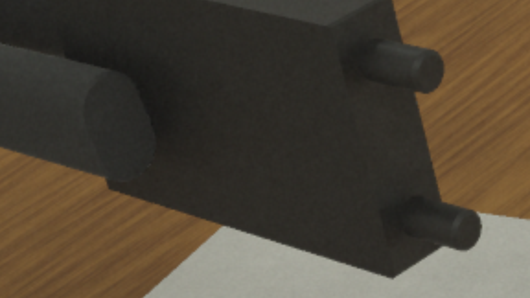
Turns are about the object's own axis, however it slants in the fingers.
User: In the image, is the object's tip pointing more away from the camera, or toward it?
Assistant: Toward

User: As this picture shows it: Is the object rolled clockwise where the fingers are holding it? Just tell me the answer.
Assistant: Yes

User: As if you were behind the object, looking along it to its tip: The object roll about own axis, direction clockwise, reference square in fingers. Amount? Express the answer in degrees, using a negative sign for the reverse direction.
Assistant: -5.4
